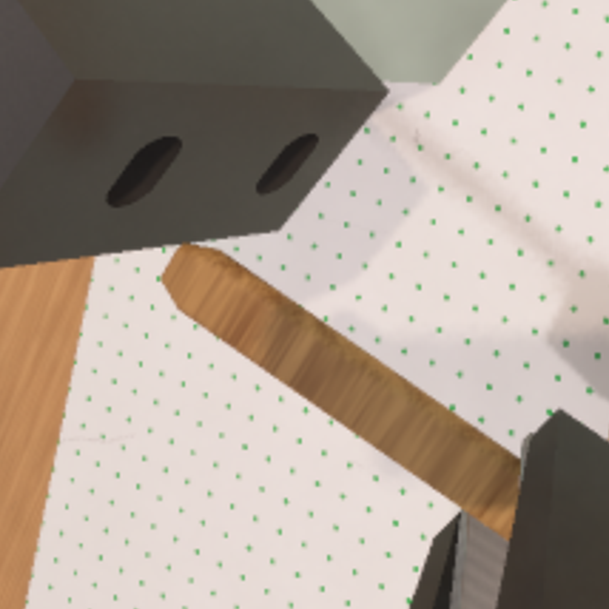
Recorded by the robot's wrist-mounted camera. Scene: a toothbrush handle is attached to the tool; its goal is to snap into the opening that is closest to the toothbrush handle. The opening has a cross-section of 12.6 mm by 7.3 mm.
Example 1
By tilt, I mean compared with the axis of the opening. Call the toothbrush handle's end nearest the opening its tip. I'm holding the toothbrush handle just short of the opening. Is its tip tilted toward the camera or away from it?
Toward the camera.
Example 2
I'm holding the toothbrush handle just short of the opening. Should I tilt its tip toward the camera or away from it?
Away from the camera.
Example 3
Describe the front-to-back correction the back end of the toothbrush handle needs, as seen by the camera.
Leaning toward the camera
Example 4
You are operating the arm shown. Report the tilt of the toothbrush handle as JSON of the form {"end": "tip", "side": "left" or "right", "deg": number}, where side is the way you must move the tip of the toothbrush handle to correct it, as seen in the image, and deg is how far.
{"end": "tip", "side": "right", "deg": 18}
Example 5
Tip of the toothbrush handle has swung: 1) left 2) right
1
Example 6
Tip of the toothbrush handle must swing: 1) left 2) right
2
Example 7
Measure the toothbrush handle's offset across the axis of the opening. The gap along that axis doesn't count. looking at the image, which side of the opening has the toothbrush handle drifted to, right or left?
left
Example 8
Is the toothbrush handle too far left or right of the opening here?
left
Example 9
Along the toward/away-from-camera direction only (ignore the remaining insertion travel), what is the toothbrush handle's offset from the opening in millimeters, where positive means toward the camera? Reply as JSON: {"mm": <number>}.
{"mm": -3.5}
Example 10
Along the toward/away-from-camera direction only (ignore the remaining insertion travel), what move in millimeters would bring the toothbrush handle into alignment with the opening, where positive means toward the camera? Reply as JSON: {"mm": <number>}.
{"mm": 3.5}
